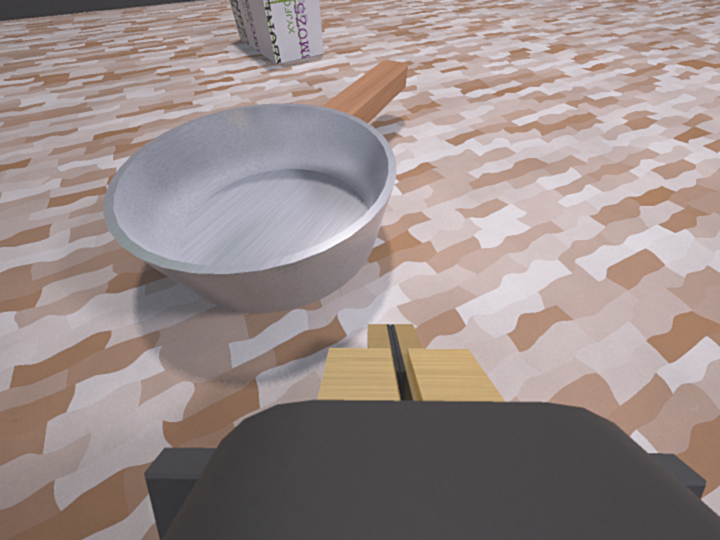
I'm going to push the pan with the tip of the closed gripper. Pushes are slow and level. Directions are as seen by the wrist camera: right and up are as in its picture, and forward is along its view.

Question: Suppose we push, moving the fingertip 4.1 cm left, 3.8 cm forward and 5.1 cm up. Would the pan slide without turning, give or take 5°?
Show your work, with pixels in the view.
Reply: The push goes from (389, 347) to (301, 226).
In the view, it goes mostly up.
The center of mass is at (283, 198). Projected to the push's height, it's at (284, 202).
The push's line passes through the center of mass.
Pushing up, through the center of mass, slides it with almost no turn.
Answer: Yes.
